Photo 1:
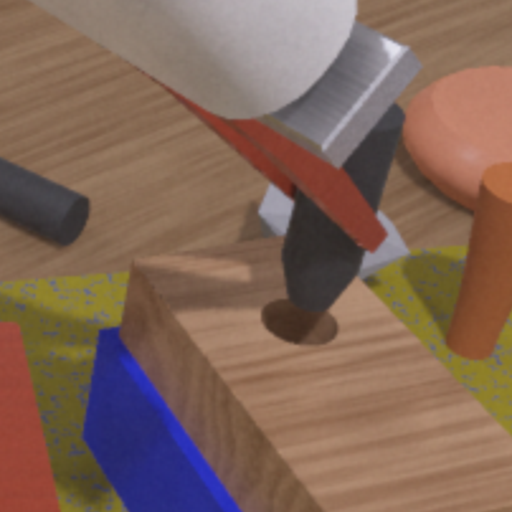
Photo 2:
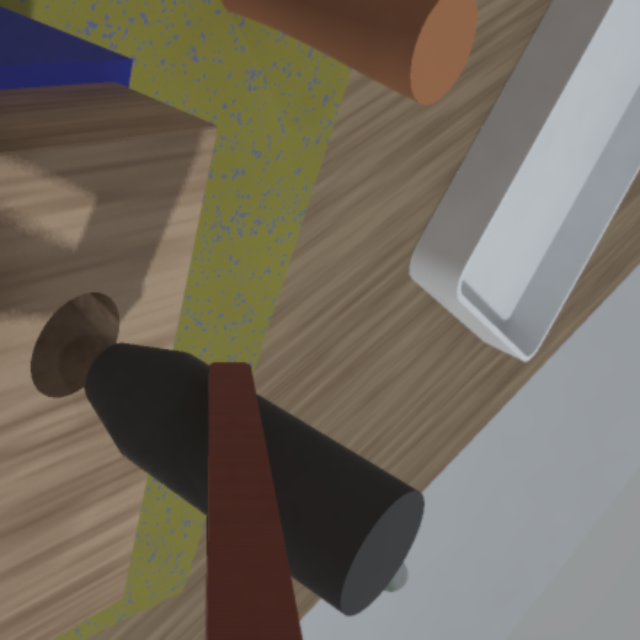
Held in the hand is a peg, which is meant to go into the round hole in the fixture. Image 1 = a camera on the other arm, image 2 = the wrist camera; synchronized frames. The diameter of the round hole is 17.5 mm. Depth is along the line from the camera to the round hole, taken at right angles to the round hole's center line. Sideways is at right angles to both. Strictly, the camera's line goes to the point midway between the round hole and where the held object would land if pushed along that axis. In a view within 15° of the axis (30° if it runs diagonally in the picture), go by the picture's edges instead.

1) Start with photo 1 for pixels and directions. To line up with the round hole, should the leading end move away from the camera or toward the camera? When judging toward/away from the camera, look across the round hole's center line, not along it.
Away
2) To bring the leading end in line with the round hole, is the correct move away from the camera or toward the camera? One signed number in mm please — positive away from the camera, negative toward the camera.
1
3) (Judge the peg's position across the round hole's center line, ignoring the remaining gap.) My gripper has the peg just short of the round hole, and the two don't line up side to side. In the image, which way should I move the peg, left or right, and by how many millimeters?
Left, 1 mm
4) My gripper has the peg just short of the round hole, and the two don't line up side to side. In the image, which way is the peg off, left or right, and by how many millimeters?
Right, 1 mm
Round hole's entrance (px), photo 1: (299,321)
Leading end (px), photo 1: (309,298)
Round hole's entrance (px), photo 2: (76,345)
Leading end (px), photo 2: (110,373)
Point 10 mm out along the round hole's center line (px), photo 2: (122,376)
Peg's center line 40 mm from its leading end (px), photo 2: (331,519)
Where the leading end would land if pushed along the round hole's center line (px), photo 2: (77,351)
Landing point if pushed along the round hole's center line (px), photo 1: (302,324)
